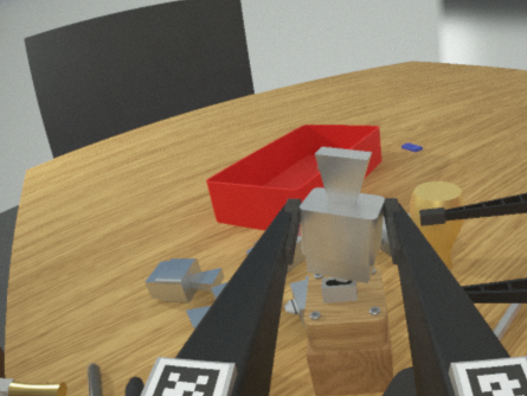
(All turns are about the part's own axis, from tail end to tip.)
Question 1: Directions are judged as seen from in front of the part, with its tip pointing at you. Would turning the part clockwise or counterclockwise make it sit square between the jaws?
Clockwise

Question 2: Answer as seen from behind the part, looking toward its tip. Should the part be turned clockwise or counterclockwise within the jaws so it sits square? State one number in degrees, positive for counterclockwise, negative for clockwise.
16

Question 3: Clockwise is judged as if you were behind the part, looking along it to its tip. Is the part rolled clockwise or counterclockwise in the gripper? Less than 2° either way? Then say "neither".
Clockwise
